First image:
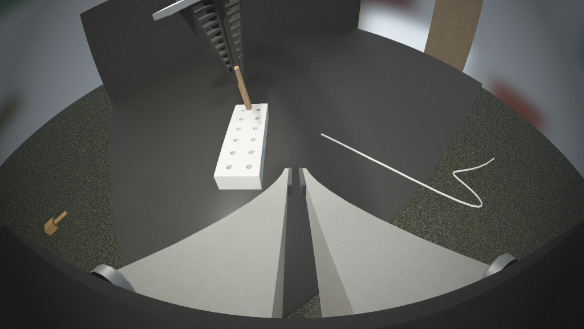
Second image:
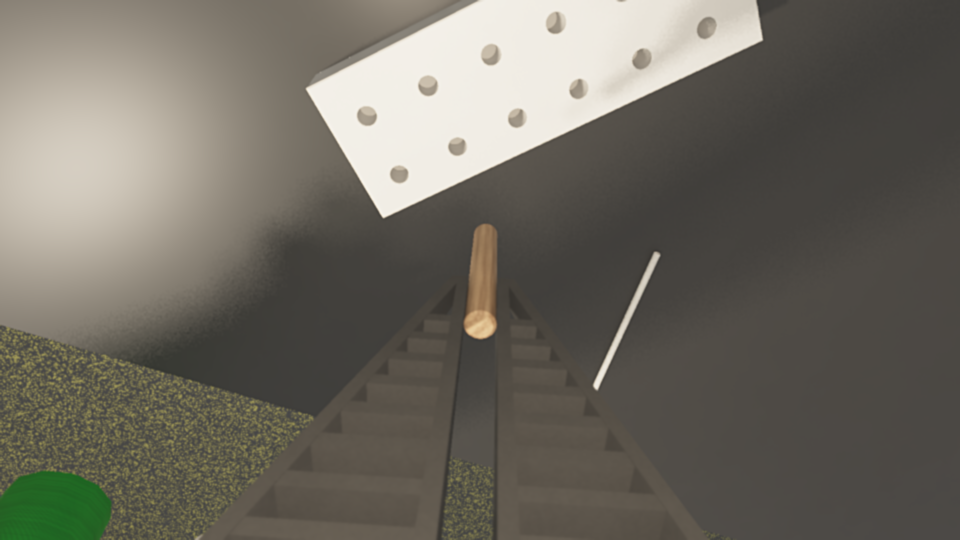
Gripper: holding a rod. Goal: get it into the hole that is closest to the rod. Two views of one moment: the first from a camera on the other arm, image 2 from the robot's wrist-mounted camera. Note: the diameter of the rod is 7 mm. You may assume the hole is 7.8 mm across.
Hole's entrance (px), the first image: x=251, y=152
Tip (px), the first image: x=249, y=108
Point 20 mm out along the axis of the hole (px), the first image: x=249, y=141
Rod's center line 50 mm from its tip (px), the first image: x=236, y=71
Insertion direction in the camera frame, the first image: [0.00, 0.68, 0.74]
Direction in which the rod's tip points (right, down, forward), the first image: [0.13, 0.59, 0.80]
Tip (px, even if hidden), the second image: x=485, y=234
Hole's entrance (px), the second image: x=457, y=146
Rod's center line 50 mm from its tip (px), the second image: x=480, y=315
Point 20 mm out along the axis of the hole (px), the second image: x=462, y=163
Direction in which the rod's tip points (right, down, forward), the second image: [0.04, -0.42, 0.91]
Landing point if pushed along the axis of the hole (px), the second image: x=464, y=160
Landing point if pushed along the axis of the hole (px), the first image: x=256, y=151

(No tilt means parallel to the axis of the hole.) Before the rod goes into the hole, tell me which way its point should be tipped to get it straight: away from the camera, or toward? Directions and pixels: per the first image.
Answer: Toward

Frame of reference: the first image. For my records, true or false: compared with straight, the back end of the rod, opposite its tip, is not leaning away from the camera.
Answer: True

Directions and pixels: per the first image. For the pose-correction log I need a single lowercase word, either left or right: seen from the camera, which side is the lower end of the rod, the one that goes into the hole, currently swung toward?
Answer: right

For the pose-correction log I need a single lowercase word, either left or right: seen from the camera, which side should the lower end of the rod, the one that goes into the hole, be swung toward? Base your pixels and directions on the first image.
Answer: left

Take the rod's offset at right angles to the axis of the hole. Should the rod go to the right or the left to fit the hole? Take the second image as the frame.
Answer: It should go to the left.

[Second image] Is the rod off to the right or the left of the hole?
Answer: It's off to the right.
